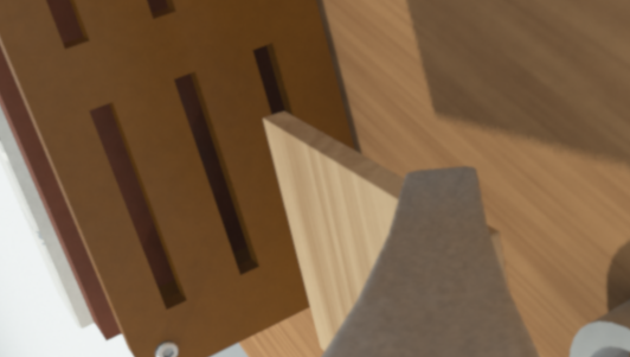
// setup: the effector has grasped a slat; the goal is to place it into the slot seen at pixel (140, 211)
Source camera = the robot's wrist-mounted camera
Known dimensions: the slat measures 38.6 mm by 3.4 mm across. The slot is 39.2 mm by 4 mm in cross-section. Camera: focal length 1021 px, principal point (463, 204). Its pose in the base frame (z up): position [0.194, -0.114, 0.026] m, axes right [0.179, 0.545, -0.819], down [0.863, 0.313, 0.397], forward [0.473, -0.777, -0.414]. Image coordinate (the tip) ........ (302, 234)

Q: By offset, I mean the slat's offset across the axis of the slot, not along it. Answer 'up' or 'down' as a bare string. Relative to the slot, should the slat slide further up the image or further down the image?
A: down
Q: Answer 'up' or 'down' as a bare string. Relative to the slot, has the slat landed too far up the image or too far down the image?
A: up
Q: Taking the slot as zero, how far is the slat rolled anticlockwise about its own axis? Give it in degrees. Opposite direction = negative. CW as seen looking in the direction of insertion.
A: -4
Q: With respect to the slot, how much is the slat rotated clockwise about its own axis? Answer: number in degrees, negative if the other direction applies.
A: 4
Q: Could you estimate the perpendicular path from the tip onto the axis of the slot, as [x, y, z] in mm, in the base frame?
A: [0.4, 0.0, 15.9]
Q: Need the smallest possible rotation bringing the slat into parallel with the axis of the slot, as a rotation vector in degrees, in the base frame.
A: [-3, 0, -4]
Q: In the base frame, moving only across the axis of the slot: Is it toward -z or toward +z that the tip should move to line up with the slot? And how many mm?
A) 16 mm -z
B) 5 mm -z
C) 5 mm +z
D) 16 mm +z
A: D
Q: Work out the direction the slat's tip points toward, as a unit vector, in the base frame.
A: [0.07, -1.00, -0.05]
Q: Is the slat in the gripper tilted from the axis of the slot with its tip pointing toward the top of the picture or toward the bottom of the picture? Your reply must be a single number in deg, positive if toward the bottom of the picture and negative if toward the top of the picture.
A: 3
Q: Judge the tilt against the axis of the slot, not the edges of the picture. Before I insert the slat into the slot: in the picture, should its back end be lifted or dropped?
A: Dropped
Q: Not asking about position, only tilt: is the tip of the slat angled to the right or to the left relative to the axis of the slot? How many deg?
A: right, 4 degrees
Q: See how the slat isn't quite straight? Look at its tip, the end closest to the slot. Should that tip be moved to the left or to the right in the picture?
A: Left
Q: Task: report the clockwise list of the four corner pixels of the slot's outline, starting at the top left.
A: (88, 110), (112, 101), (187, 300), (166, 310)
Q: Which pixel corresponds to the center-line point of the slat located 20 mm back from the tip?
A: (356, 277)
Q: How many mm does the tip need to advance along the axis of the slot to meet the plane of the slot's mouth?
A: 32 mm
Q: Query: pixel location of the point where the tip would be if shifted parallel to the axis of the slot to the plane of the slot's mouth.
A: (225, 172)
